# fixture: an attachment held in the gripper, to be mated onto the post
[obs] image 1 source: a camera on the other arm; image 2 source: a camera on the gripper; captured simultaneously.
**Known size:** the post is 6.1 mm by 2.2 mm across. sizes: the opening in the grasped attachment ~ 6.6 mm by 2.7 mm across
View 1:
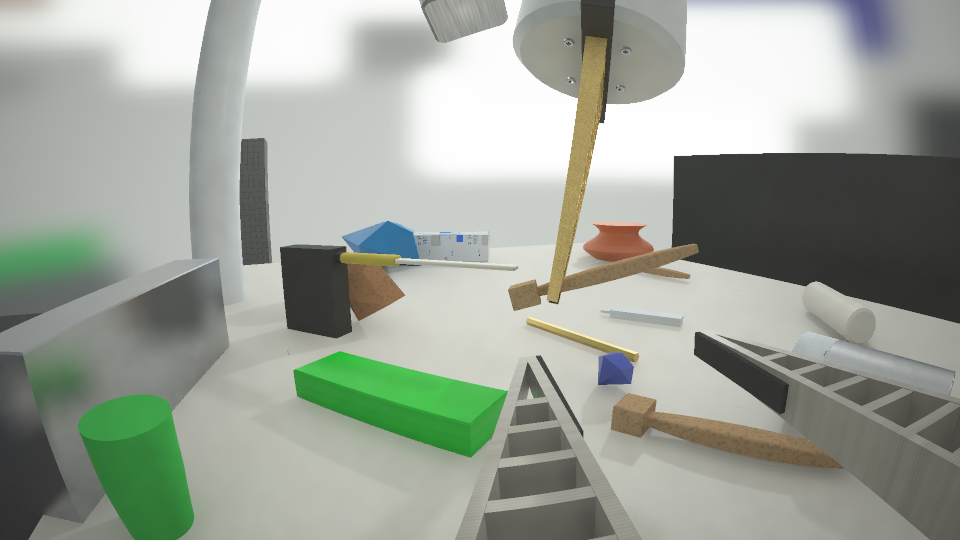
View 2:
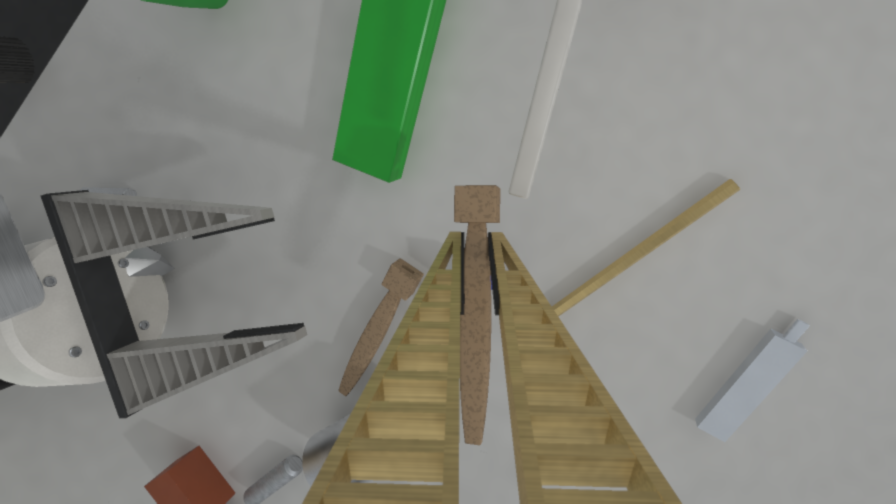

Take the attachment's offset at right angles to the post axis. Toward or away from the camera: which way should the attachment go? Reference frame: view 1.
Away from the camera

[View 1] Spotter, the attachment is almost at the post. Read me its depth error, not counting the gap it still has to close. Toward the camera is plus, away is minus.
+12.1 mm

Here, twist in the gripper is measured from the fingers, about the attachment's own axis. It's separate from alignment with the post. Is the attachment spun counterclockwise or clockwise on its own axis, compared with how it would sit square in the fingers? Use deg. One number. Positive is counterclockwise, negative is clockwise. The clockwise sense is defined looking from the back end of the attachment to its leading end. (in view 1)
14

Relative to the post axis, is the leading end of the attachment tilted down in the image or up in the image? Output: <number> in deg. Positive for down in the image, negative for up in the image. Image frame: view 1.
19

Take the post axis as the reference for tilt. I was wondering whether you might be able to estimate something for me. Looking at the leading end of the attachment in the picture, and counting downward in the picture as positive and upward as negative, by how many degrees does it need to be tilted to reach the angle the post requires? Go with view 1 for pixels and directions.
-19°

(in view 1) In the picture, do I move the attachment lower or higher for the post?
Move it higher in the picture.

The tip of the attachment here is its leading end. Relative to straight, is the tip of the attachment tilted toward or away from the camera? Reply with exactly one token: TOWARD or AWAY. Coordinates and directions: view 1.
TOWARD

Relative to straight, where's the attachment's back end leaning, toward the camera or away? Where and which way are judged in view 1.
It's leaning away from the camera.

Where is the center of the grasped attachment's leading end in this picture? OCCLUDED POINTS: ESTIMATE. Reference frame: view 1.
(511, 298)

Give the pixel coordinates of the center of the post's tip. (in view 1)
(516, 268)

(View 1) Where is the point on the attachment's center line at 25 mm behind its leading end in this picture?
(569, 283)

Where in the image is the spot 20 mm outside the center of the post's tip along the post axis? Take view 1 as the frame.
(559, 270)

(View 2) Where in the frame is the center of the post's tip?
(518, 196)

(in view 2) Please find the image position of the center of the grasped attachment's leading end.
(477, 186)

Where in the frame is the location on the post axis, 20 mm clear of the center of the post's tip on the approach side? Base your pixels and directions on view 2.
(501, 259)

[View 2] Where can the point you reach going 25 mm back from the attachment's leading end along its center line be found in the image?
(476, 265)

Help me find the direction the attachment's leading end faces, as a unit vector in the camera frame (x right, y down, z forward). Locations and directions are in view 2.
[0.01, -1.00, -0.03]

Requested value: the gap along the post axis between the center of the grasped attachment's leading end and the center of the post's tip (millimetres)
3.0

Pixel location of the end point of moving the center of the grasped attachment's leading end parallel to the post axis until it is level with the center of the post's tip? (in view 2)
(479, 177)

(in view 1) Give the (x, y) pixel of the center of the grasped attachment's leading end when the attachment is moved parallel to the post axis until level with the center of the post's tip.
(505, 297)
